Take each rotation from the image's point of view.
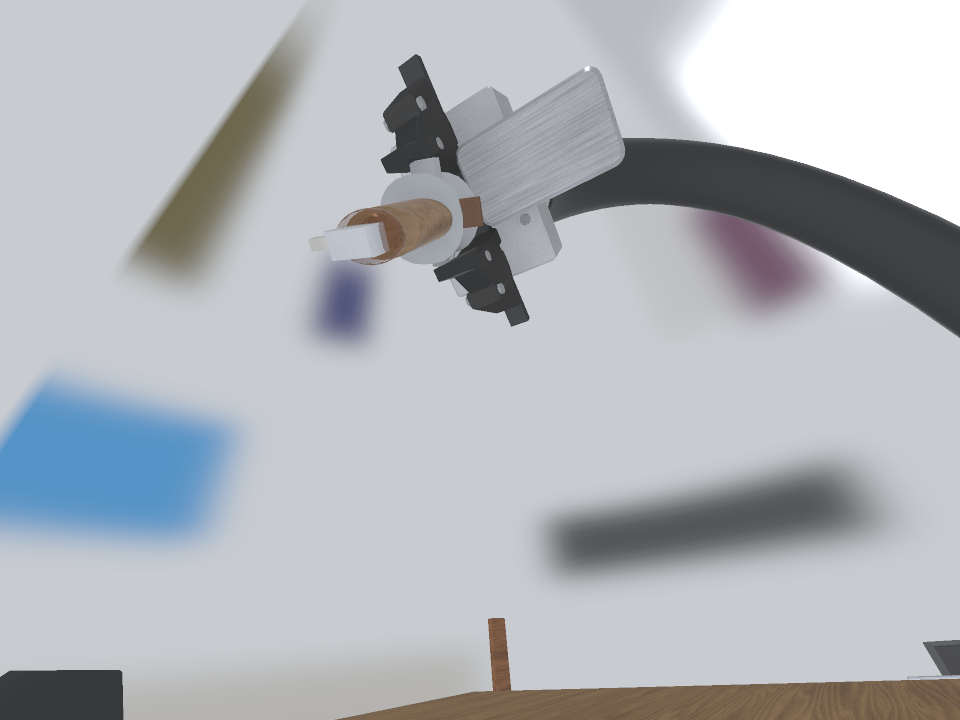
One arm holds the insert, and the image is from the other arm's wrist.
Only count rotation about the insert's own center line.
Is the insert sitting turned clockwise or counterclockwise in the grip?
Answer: Clockwise

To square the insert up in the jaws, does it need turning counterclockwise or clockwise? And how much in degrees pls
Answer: Counterclockwise, 17°
